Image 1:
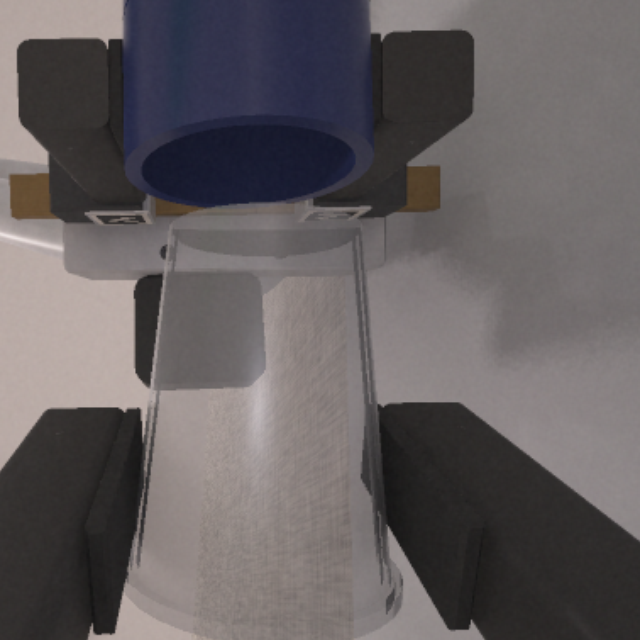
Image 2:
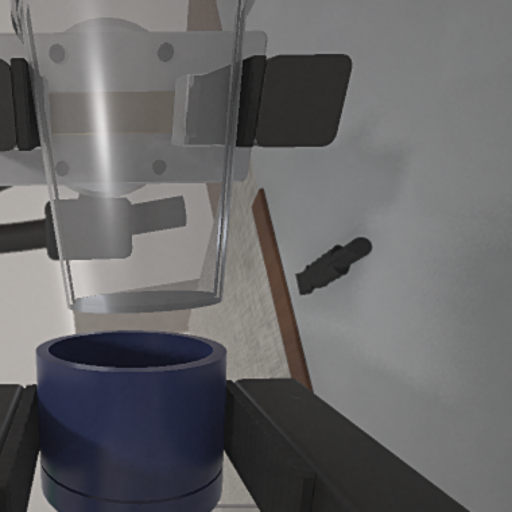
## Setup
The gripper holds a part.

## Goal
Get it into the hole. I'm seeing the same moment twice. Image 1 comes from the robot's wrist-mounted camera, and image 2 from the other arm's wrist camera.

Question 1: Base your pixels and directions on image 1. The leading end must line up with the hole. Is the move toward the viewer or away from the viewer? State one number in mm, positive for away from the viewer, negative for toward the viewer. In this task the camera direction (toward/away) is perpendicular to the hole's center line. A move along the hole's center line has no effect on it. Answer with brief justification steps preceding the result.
Image 1: leading end at [263, 232], hole at [246, 172]
Image 2: leading end at [143, 302], hole at [129, 346]
Let g be the gap along the axis, d the offset away from image 1's camera, and s the offset to the right in image 1
s ≈ 2.4 mm
In image 1 it looks 8.8 mm out along the axis: 0.94 g + 0.34 d - 0.01 s = 8.8
In image 2 it looks 8.5 mm out along the axis: 0.98 g - 0.21 d + 0.04 s = 8.5
Solving: g = 8.9 mm, d = 1.4 mm
=> -1.4
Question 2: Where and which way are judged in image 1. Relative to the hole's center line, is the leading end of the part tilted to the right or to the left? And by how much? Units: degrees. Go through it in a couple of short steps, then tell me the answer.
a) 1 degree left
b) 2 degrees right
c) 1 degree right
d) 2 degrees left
Leading end at [263, 232]
50 mm back along its center line: [256, 560]
If it were straight, that would be at [270, 560]
The difference has a component of 14.2 px to the left
At about 6.67 px/mm, that's 14.2 / 6.67 = 2.1 mm
Its rear end leans asin(2.1 / 50) = 2° that way, so its leading end points to the right
=> b
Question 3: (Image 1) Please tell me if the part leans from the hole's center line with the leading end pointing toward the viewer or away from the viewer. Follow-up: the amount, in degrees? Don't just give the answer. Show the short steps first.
If it were straight, the part would be seen about 76° from end-on
It's seen about 76° from end-on
Its rear end leans 76 - 76 = 0°
=> 0 degrees
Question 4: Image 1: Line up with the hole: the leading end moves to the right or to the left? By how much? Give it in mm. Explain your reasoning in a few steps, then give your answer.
Leading end at [263, 232], hole at [246, 172]
Gap along the axis ≈ 8.9 mm
Pushed straight in, it lands at [262, 175]
Its miss has a component of 16.0 px to the right
Scale that way ≈ 6.53 px/mm
Offset = 16.0 / 6.53 = 2.5 mm
=> 2.5 mm left
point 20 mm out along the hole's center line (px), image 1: [249, 303]
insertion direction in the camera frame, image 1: [-0.02, -1.00, 0.04]
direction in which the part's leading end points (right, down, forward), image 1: [0.03, -1.00, 0.04]
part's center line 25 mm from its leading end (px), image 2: [137, 166]
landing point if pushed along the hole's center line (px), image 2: [143, 347]
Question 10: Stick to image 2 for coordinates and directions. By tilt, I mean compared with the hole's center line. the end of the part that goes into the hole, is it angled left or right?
right
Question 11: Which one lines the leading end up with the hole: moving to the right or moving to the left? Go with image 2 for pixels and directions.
left
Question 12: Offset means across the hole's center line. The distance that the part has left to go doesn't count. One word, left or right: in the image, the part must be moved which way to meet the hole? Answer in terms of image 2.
left
